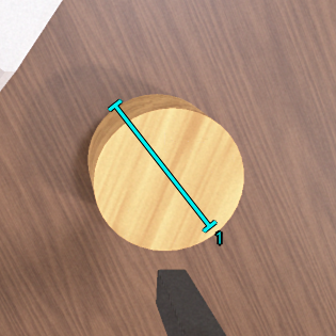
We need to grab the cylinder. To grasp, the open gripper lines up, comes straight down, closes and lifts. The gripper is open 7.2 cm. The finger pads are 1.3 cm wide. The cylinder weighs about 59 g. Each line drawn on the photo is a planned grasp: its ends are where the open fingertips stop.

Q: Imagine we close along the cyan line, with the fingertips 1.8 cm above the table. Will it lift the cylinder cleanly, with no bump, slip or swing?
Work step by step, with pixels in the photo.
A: Open fingertips: (115, 105) and (209, 226)
Way in: clear.
The fingers overlap it by 1.3 cm from their tips.
Width at the pads: 6.2 cm
Once gripped, the pads press on it head-on.
Weight: about 59 g
Center of mass: (160, 169), 0.1 cm horizontally from the middle of where it's gripped
The pads can hold that.
Answer: Yes
